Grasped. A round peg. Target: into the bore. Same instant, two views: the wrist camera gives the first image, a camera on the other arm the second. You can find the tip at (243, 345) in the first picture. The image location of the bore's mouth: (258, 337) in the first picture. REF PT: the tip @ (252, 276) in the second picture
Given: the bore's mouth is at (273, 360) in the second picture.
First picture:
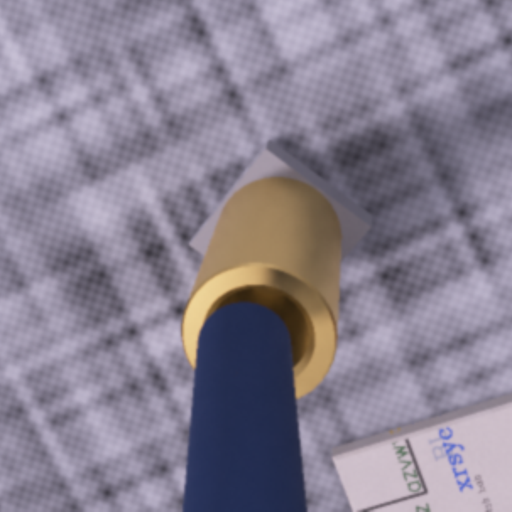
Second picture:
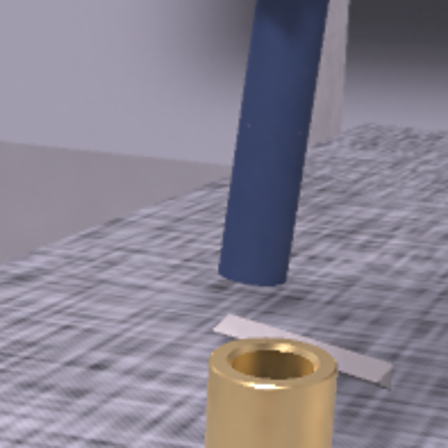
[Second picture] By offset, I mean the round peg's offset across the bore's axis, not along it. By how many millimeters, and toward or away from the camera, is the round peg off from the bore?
4 mm away from the camera.
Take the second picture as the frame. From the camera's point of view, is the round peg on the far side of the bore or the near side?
The far side
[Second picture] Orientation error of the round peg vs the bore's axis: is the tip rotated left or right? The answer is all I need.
Left
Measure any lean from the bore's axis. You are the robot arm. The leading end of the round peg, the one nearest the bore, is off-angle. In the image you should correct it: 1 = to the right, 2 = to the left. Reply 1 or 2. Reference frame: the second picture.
1
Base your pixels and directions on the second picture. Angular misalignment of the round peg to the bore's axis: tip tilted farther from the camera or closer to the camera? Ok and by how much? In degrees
Closer, 4 degrees
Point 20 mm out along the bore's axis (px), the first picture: (243, 407)
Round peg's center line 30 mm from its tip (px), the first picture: (244, 480)
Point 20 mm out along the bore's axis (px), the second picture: (279, 257)
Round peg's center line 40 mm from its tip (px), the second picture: (284, 58)
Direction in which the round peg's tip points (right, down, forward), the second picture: [-0.16, 0.96, 0.22]
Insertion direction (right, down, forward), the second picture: [-0.07, 0.95, 0.29]
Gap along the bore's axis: 15 mm
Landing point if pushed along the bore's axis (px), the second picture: (248, 350)
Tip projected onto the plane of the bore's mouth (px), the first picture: (254, 298)
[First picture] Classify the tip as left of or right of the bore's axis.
Left
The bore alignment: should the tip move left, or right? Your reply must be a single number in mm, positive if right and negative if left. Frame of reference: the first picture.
2
